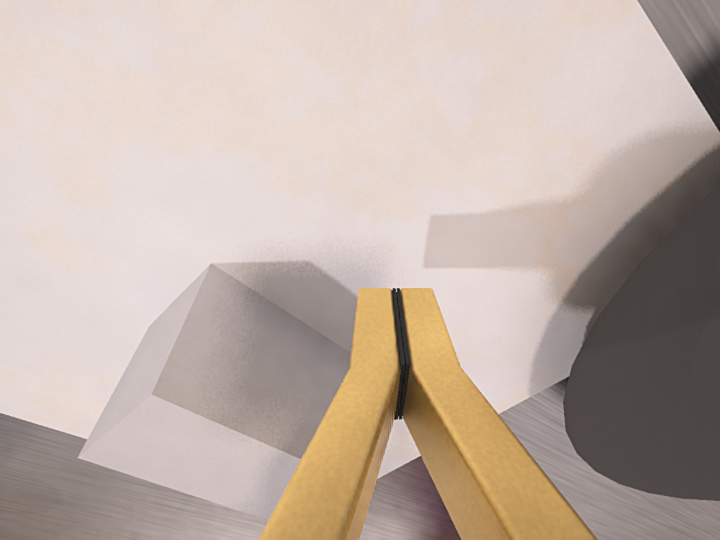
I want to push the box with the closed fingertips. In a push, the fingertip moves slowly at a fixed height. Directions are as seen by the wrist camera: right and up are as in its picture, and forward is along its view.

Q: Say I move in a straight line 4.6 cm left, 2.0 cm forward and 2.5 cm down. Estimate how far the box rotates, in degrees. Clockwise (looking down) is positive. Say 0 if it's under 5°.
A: -27
